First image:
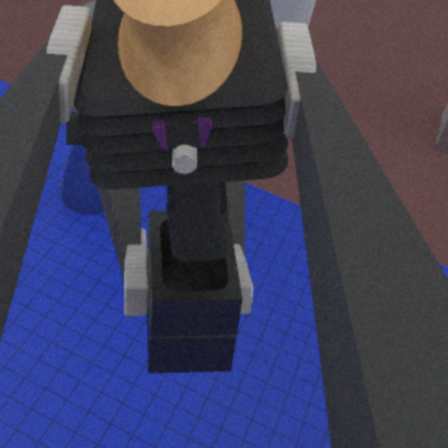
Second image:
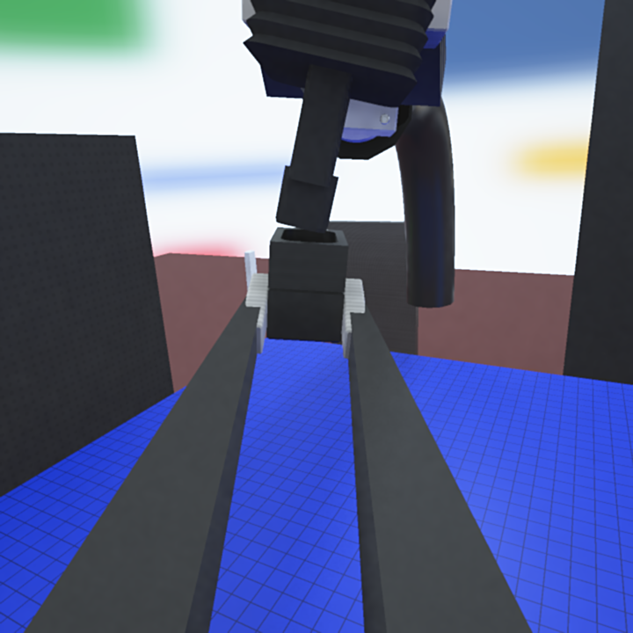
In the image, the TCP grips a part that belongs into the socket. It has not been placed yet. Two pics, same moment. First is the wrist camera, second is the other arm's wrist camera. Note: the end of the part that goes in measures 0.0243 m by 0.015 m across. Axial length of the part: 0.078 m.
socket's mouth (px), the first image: (193, 252)
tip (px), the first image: (201, 227)
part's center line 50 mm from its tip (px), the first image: (184, 71)
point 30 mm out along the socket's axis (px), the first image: (201, 163)
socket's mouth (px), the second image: (309, 235)
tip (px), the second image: (302, 224)
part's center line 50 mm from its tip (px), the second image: (340, 42)
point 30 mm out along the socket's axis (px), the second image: (315, 133)
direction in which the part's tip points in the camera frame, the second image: [-0.21, 0.94, 0.28]
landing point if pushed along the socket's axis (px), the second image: (302, 237)
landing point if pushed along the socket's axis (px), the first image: (199, 238)
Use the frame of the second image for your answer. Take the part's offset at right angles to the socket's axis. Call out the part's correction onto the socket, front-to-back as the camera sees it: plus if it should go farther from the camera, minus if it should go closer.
+5.0 mm
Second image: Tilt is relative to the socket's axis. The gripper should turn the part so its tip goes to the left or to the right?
So the tip goes to the right.
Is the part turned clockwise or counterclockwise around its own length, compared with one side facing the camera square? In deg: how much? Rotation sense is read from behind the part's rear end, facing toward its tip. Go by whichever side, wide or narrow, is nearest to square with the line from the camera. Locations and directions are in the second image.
clockwise, 4 degrees
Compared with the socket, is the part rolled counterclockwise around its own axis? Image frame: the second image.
no
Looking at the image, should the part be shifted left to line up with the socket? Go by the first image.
Yes
